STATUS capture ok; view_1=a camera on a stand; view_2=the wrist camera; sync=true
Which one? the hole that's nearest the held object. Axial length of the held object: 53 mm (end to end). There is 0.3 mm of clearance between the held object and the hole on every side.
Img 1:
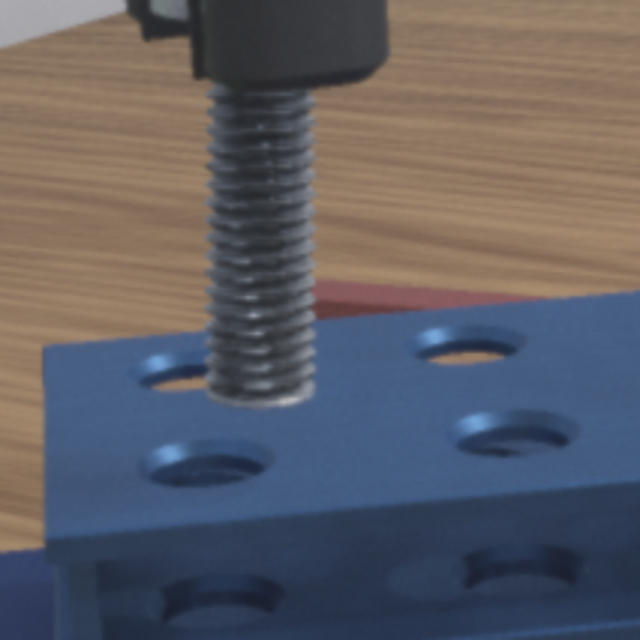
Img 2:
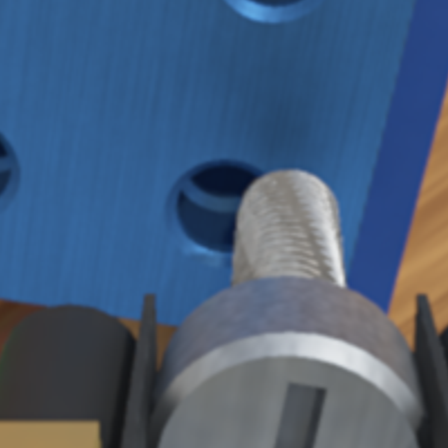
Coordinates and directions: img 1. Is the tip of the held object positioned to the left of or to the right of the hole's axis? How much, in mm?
Right, 6 mm
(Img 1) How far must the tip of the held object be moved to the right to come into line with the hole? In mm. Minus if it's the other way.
-6
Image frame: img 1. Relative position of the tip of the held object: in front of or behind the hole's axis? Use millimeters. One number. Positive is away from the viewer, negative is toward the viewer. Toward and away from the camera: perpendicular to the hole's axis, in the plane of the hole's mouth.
-6
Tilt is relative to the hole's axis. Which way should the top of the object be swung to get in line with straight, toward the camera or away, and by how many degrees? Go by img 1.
Toward the camera, 3°
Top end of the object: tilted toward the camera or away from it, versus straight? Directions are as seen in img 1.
Away
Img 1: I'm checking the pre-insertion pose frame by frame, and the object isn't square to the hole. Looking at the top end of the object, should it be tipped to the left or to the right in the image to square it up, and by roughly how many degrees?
To the left, about 4°
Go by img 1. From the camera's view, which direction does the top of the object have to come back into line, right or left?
Left
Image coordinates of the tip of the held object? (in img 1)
(259, 396)
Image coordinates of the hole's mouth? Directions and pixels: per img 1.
(205, 462)
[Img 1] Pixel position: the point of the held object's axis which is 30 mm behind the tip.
(261, 118)
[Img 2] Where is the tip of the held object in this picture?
(288, 214)
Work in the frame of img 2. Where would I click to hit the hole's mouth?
(225, 214)
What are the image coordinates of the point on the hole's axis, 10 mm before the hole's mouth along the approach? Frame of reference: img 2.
(223, 252)
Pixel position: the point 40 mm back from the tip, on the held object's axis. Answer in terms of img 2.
(288, 386)
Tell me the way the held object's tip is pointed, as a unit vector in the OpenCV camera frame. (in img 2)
[0.03, -0.30, 0.95]
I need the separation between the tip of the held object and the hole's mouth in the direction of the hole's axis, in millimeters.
9 mm
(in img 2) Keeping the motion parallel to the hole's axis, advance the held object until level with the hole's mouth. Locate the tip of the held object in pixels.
(286, 181)
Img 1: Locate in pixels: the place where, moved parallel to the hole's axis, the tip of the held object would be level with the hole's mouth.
(265, 478)
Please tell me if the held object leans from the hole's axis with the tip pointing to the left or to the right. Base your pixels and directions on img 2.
Right
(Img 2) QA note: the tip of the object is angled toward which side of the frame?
Right
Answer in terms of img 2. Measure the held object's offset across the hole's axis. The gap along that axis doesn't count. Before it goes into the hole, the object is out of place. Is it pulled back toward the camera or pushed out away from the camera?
Pulled back
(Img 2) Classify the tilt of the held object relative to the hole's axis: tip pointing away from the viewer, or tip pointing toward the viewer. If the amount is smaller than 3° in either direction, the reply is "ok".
Away
